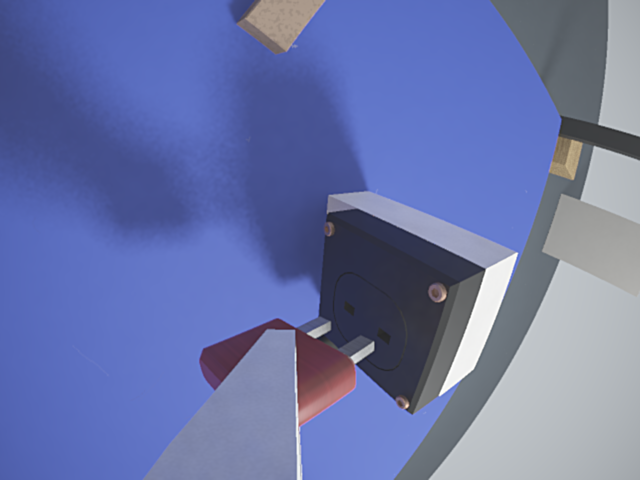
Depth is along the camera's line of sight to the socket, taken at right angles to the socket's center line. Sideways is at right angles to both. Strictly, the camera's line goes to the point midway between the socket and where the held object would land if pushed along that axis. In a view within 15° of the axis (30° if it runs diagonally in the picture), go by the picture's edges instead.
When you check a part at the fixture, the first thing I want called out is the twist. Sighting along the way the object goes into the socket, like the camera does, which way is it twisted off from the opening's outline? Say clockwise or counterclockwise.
counterclockwise
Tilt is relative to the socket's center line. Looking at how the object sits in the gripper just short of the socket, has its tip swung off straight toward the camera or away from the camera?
Its tip has swung 7° away from the camera.
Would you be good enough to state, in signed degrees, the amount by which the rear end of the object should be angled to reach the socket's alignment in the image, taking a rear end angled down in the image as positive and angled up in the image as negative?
-7°
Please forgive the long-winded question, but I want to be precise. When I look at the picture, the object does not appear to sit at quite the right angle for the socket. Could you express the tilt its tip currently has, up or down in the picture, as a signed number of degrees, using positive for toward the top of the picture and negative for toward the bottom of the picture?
+7°
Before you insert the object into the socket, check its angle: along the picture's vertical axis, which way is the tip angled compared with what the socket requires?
Up
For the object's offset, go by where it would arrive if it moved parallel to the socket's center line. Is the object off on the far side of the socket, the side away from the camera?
No
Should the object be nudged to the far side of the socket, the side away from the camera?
Yes
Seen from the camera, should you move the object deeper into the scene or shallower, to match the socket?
Deeper
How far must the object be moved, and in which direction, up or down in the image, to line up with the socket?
0.9 mm up
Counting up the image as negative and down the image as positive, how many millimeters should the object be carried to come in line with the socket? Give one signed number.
-0.9 mm
